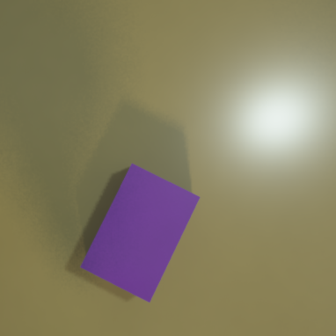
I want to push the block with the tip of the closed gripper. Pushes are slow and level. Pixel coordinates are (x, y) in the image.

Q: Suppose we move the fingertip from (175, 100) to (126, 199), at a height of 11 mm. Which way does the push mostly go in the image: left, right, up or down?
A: down

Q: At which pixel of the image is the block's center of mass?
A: (140, 229)

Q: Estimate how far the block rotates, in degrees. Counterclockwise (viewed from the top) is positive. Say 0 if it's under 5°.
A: 20
